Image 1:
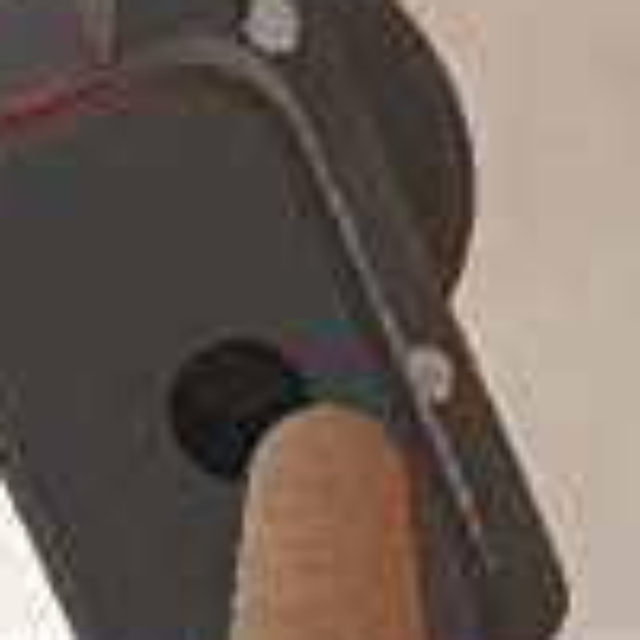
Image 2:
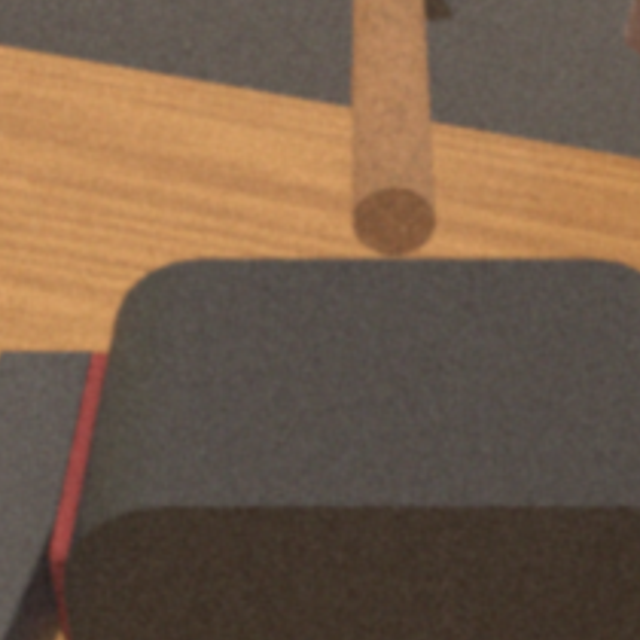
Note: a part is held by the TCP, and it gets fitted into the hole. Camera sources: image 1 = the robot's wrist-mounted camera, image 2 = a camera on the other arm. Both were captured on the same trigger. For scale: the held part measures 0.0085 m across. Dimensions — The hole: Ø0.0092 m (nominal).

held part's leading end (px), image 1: (327, 483)
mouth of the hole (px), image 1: (240, 409)
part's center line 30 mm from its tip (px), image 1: (327, 589)
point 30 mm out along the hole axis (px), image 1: (239, 493)
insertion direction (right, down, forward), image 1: [-0.04, -0.13, 0.99]
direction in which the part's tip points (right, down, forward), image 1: [-0.01, -0.12, 0.99]
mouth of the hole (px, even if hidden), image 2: (382, 397)
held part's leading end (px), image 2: (394, 222)
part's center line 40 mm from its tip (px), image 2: (388, 25)
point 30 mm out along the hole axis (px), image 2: (384, 199)
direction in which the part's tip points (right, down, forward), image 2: [0.02, 0.58, -0.81]
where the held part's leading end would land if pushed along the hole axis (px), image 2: (393, 439)
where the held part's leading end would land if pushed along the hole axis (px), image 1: (316, 392)

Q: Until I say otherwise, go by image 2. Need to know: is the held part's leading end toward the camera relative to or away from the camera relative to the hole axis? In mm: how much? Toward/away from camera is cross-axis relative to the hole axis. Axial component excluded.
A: away, 5 mm

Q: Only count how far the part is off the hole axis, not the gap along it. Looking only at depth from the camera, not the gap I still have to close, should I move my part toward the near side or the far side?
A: Toward the near side.

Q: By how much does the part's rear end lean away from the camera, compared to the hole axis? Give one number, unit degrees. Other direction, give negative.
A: -1

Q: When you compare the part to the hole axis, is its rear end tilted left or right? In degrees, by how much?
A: left, 1 degree

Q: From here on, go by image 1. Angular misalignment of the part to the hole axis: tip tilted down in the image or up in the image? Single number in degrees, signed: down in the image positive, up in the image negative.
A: 0
